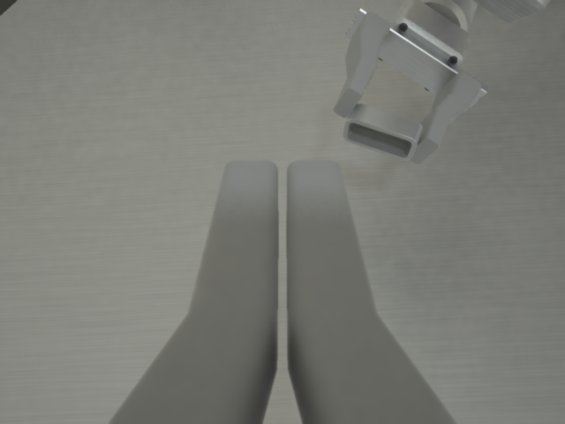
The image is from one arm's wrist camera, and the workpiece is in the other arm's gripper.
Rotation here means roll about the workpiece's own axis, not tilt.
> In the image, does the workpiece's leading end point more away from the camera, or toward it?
toward

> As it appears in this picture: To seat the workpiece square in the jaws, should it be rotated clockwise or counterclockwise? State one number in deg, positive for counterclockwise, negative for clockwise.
-19

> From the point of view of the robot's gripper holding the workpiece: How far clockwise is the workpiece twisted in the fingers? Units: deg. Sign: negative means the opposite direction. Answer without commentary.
19
